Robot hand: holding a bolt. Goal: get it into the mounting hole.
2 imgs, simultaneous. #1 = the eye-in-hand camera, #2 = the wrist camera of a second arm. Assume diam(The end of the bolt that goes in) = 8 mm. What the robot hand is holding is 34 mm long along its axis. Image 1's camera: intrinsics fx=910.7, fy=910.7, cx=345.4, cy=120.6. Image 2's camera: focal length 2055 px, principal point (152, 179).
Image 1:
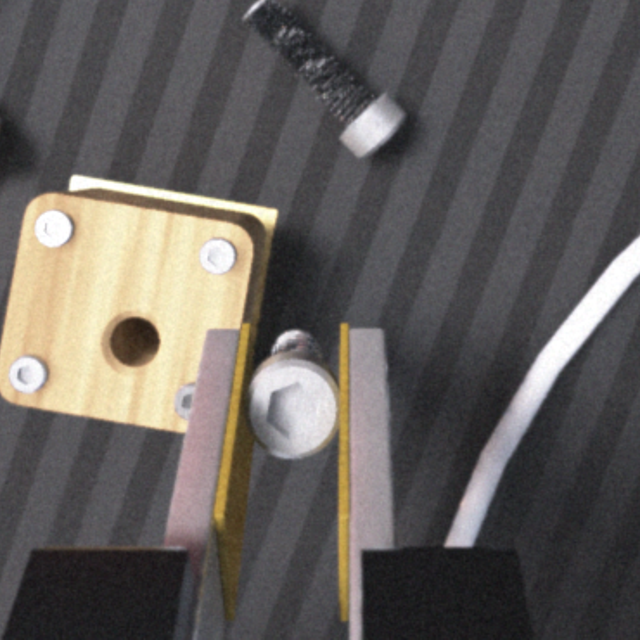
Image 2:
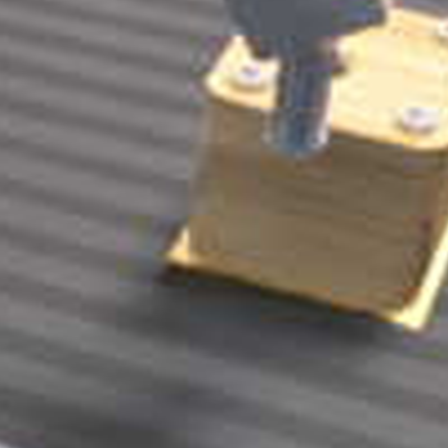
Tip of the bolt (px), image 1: (296, 353)
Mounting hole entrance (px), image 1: (133, 343)
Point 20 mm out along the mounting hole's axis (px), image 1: (102, 373)
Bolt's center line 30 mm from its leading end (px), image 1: (293, 401)
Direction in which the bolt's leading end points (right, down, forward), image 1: [-0.04, 0.05, 1.00]
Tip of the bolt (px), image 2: (293, 143)
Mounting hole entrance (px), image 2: (320, 61)
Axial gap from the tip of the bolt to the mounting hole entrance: 1.8 mm
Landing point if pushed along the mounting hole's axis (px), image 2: (291, 154)
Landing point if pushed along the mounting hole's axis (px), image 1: (296, 351)

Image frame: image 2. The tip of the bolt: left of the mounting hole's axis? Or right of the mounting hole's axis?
Left

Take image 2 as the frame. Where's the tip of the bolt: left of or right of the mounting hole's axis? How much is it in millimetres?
Left, 1.9 mm

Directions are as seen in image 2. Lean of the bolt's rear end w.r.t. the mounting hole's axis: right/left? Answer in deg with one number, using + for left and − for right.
-1

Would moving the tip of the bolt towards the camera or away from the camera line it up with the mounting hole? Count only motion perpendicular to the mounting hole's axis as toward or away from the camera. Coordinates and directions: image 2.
Away

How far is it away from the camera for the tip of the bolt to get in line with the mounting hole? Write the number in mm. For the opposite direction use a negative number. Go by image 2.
26.7
